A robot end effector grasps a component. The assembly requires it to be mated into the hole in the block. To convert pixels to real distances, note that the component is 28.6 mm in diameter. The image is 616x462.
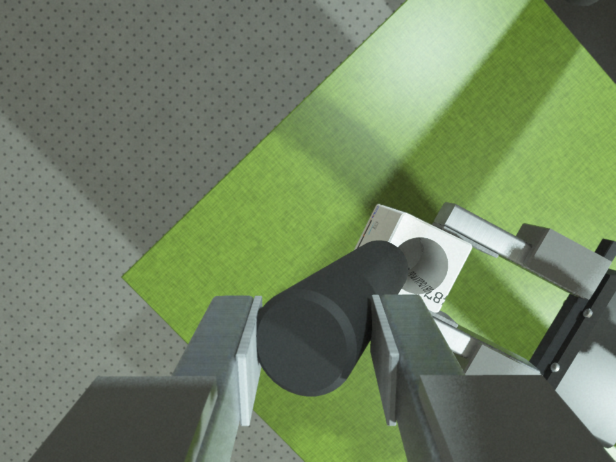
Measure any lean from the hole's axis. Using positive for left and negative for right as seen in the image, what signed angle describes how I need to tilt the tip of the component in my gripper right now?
18°
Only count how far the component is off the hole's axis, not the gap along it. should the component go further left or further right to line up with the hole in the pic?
further right
